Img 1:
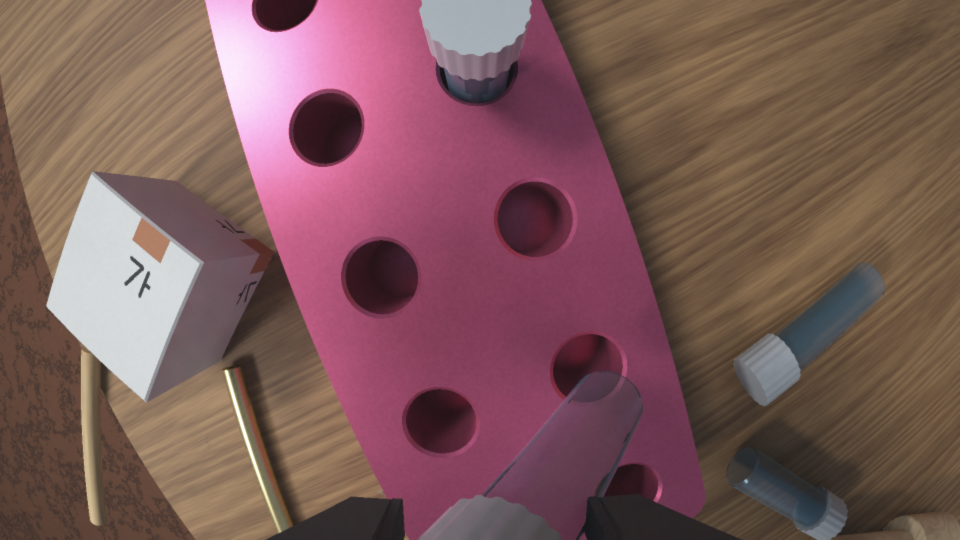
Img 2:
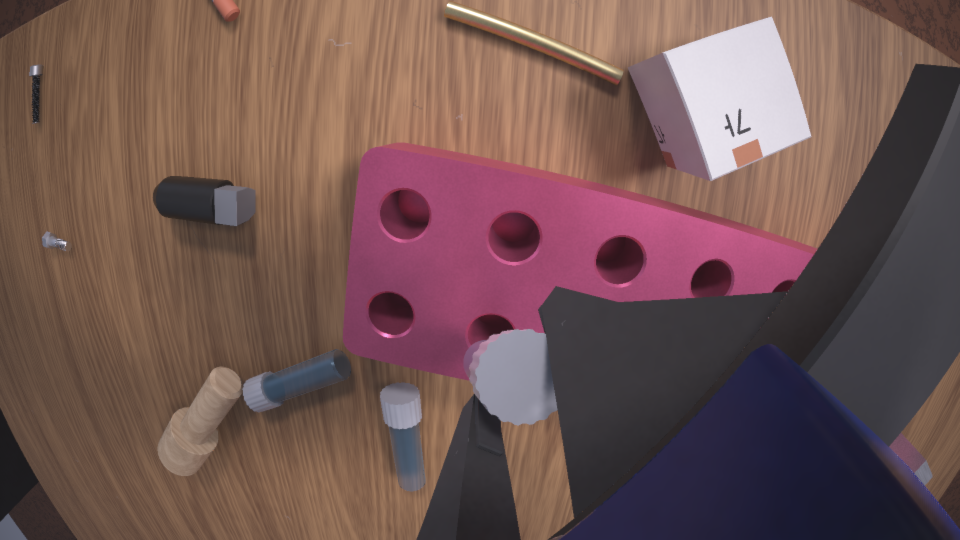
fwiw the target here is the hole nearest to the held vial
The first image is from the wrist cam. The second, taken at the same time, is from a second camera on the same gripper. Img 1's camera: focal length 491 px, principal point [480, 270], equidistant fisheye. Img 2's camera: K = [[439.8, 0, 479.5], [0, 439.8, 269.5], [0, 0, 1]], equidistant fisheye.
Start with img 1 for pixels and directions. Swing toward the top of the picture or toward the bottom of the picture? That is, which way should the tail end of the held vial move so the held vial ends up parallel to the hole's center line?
Up
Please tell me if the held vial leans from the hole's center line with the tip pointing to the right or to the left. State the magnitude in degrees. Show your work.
Tip at [608, 402]
30 mm back along its center line: [548, 494]
If it were straight, that would be at [662, 479]
The difference has a component of 105.8 px to the left
At about 7.21 px/mm, that's 105.8 / 7.21 = 14.7 mm
Its tail end leans asin(14.7 / 30) = 29° that way, so its tip points to the right
Answer: 29° right
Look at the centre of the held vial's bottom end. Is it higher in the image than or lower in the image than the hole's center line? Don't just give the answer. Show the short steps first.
Tip at [608, 402], hole at [589, 370]
Gap along the axis ≈ 18.0 mm
Pushed straight in, it lands at [588, 374]
Its miss has a component of 4.4 px toward the bottom of the picture
Scale that way ≈ 4.29 px/mm
Offset = 4.4 / 4.29 = 1.0 mm
Answer: Lower
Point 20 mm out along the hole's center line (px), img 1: [612, 401]
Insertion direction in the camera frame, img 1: [0.00, -0.09, 1.00]
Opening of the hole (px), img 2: [491, 336]
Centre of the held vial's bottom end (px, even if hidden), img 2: [485, 362]
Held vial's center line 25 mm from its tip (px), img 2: [498, 367]
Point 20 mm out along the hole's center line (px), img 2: [488, 368]
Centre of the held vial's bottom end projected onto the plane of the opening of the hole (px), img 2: [488, 335]
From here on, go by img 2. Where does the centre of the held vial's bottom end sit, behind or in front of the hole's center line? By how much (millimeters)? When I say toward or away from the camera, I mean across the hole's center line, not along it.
0.6 mm in front
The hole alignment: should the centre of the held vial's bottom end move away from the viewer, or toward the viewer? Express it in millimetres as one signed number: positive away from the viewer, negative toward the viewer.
+0.6
